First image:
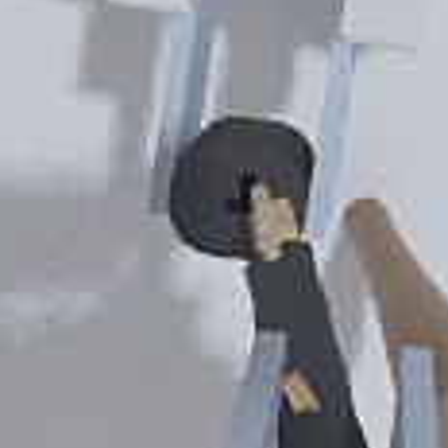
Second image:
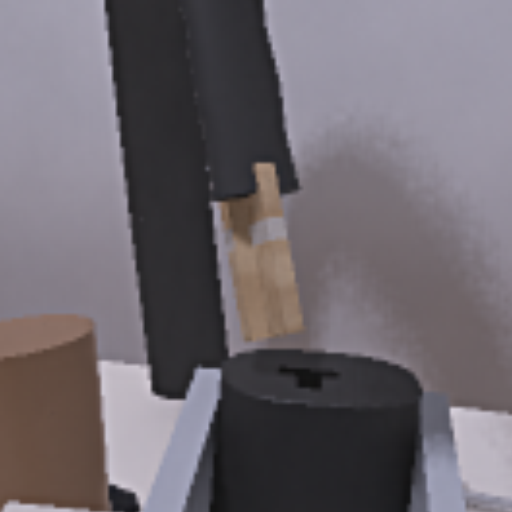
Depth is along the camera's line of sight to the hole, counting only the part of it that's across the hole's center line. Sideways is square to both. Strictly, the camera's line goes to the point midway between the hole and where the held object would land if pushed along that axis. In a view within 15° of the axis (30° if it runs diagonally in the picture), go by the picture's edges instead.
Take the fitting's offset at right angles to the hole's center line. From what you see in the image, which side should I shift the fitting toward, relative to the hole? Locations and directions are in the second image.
The right

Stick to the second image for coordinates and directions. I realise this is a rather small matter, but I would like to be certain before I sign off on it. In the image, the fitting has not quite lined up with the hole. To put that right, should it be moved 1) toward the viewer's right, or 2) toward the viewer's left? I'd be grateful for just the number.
1

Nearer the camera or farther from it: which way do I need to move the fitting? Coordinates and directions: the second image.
Farther from it.

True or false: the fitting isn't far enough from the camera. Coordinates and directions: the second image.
True

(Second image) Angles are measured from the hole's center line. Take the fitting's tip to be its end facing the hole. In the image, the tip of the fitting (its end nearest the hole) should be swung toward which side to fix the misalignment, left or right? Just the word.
left

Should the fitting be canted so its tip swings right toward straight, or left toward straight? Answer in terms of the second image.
Left

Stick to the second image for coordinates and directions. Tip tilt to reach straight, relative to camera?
15.1° away from the camera.
